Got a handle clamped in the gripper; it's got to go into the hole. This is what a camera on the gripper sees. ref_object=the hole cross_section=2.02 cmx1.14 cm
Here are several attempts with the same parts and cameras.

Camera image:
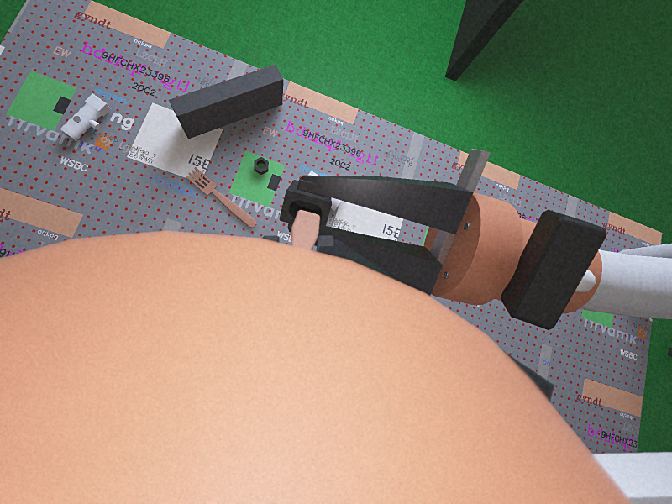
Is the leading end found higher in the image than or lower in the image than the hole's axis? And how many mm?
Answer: Higher, 1.0 mm
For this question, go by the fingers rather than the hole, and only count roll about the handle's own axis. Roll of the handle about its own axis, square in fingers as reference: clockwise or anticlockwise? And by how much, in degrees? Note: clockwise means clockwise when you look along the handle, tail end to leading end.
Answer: Clockwise, 16°
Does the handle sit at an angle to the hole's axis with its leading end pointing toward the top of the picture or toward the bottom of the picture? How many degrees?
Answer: 0°
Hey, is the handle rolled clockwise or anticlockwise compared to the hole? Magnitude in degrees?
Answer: 0°
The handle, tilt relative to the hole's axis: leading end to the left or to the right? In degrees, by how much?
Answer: 0°
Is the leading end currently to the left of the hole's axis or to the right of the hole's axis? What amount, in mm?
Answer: Right, 2.6 mm
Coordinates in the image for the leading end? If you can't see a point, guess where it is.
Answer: (309, 214)
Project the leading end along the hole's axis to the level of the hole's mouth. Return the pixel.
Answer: (309, 209)
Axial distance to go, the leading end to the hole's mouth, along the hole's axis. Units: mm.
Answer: Hard to tell when looking along the axis: probably 0 to 15 mm. A look from the side would settle it.

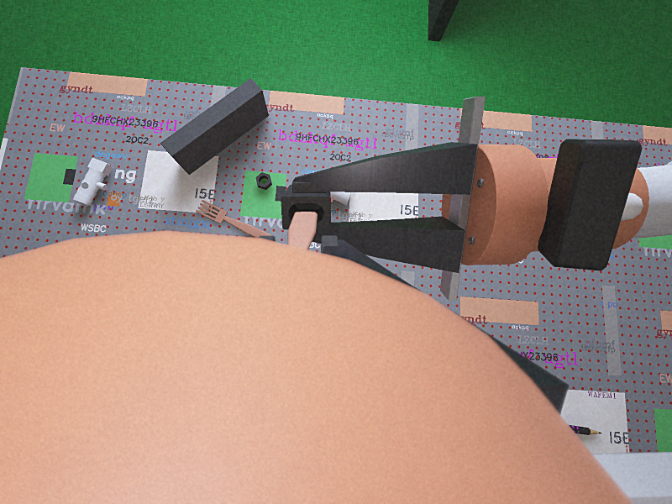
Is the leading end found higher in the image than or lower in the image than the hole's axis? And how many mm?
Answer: 0.0 mm
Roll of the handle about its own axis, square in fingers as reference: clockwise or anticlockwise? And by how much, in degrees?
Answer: 0°
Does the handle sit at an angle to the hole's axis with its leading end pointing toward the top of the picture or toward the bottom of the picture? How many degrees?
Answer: 0°
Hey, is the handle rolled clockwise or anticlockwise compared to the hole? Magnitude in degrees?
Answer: 0°
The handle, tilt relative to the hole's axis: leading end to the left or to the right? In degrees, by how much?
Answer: 0°
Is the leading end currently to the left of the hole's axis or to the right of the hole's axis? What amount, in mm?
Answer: 0.0 mm
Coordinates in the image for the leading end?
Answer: (306, 213)
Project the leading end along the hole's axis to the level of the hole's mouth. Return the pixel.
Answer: (306, 213)
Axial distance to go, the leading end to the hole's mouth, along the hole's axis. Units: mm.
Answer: Hard to tell when looking along the axis: probably 0 to 5 mm. A look from the side would settle it.

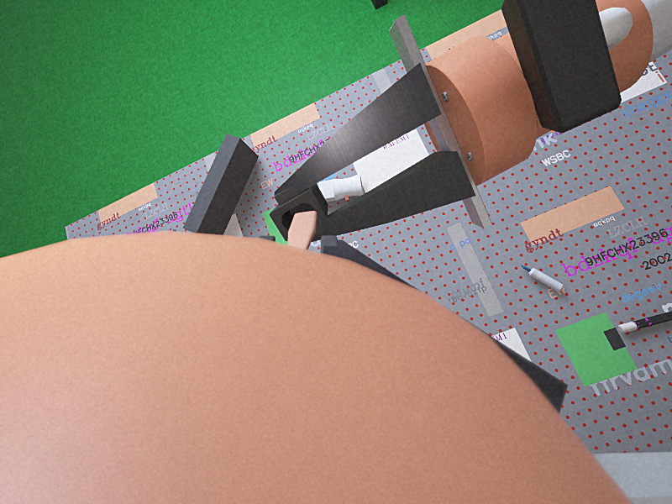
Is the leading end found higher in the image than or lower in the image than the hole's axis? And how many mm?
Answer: Higher, 1.7 mm
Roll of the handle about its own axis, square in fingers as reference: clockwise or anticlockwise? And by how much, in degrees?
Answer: Anticlockwise, 8°
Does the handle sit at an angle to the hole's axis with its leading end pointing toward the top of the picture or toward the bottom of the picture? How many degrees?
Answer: Up, 2°
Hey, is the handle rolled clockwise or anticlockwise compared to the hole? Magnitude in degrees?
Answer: Clockwise, 21°
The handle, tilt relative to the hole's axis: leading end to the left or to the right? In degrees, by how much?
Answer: Left, 1°
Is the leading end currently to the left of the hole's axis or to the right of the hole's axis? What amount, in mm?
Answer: Right, 4.5 mm
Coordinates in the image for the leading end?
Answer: (306, 213)
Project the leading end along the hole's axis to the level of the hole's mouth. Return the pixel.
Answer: (306, 213)
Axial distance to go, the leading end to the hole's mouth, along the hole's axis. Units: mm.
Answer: Hard to tell when looking along the axis: probably 0 to 5 mm. A look from the side would settle it.
